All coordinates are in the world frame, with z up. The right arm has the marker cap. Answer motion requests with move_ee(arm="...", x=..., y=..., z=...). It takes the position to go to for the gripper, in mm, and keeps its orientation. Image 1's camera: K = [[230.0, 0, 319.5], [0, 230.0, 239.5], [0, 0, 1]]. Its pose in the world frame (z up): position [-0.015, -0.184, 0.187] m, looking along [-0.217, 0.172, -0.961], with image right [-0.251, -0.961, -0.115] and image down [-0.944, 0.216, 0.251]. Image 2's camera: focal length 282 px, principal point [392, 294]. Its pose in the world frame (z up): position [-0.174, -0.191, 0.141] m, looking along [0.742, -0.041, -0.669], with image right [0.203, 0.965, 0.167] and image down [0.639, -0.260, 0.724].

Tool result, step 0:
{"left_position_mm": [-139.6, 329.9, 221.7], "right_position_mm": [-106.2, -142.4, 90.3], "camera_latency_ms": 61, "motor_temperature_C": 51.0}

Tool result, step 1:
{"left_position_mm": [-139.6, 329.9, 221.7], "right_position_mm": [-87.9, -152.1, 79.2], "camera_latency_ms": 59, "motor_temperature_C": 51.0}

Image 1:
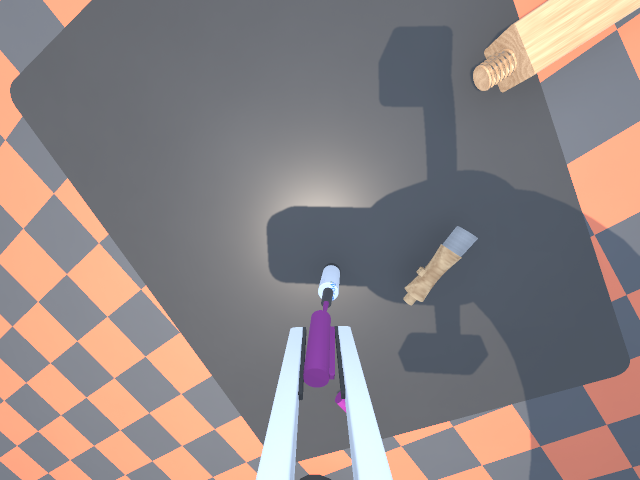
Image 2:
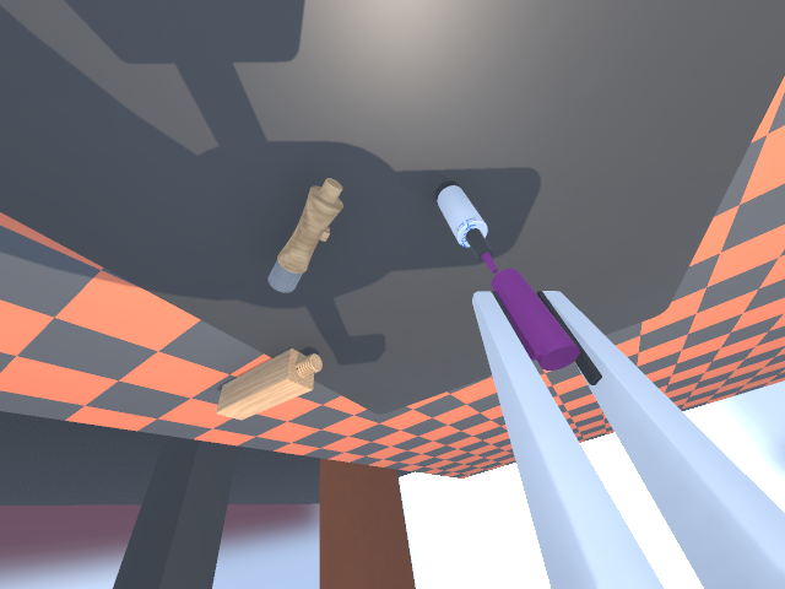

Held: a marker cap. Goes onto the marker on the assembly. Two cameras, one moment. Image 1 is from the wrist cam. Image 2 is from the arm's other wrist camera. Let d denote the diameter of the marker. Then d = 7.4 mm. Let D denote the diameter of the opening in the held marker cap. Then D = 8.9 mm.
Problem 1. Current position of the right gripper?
[-87.9, -152.1, 79.2]

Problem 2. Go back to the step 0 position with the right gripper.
move_ee(arm="right", x=-106.2, y=-142.4, z=90.3)

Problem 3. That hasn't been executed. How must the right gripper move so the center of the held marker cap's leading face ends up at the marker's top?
move_ee(arm="right", x=-87.9, y=-153.8, z=73.6)
